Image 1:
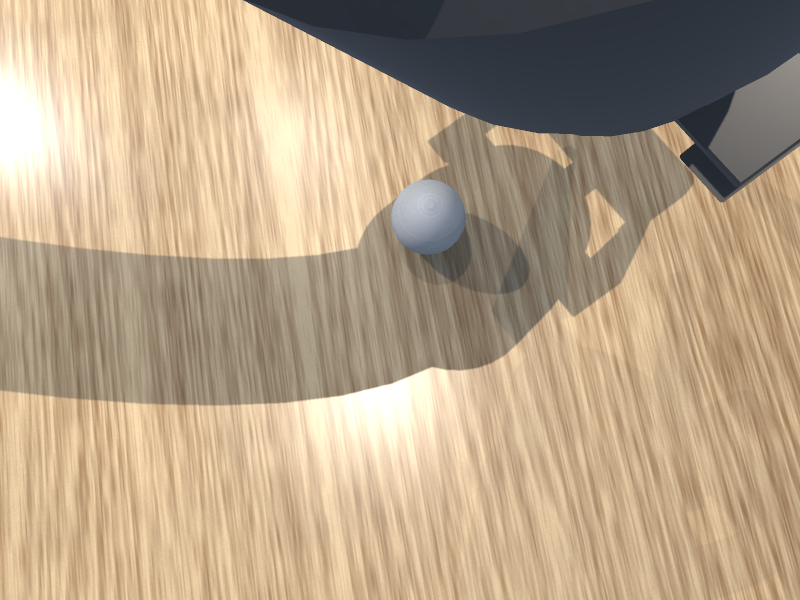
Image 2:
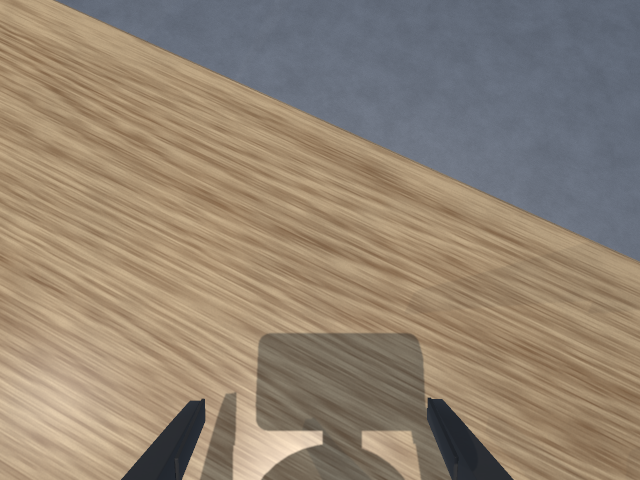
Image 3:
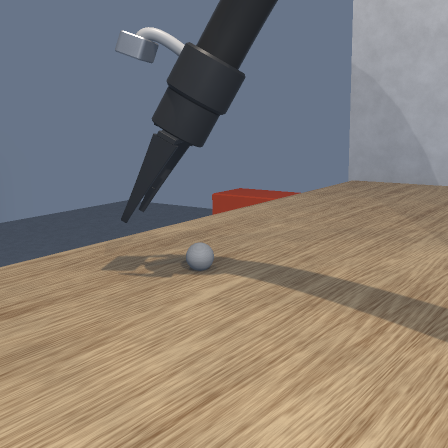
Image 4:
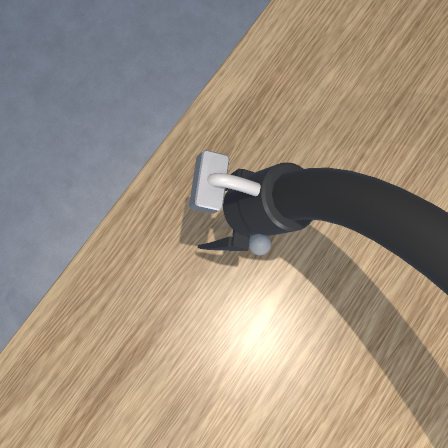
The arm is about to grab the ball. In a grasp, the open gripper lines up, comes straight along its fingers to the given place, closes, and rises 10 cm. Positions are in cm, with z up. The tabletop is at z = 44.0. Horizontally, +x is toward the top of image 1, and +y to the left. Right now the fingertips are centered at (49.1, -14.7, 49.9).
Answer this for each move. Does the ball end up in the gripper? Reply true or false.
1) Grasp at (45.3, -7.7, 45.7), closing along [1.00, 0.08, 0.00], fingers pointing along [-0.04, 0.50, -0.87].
true
